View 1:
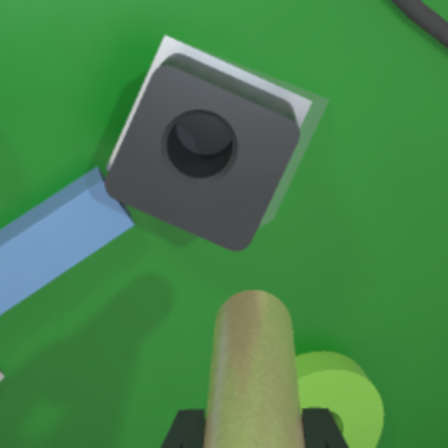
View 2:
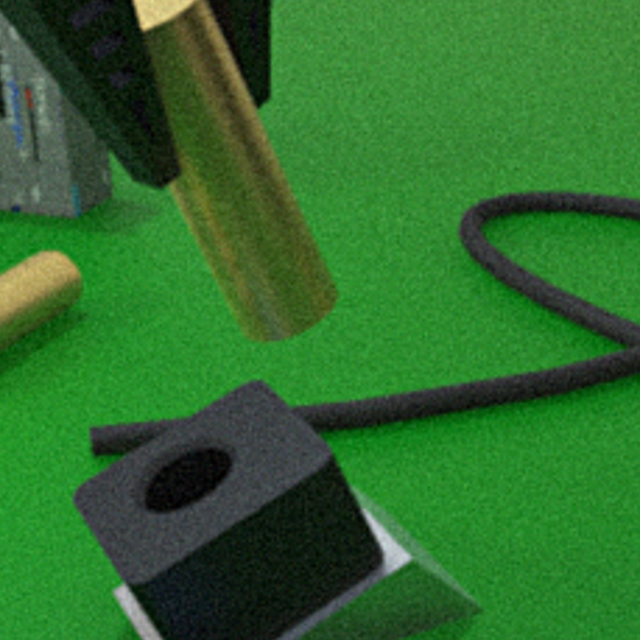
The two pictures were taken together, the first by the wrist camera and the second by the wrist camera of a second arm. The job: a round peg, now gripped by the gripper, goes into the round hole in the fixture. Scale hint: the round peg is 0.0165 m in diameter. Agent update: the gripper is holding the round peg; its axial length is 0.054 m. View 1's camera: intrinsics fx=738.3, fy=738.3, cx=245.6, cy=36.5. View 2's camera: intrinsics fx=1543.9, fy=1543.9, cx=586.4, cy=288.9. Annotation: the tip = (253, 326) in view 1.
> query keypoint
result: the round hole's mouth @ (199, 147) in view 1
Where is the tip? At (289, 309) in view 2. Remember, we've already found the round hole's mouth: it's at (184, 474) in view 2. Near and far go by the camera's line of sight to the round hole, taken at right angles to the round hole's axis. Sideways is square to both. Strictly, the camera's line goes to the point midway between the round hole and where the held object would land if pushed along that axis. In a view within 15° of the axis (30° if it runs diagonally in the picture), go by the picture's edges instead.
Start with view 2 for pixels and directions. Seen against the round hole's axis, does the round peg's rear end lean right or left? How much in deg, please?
right, 1 degree
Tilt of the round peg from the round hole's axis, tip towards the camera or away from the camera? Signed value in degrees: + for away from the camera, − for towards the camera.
1
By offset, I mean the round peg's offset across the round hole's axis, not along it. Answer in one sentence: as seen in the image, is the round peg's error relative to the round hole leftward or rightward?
Its error is rightward.
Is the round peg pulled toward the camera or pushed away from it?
pulled
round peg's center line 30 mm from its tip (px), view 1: (253, 415)
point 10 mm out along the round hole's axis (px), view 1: (196, 158)
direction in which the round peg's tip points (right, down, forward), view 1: [0.01, -0.13, 0.99]
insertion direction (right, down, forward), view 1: [0.01, -0.10, 0.99]
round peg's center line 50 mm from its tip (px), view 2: (158, 35)
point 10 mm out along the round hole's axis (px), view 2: (159, 432)
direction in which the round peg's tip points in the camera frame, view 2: [0.27, 0.79, 0.55]
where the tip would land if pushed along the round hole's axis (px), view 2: (359, 449)
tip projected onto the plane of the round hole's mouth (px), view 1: (253, 267)
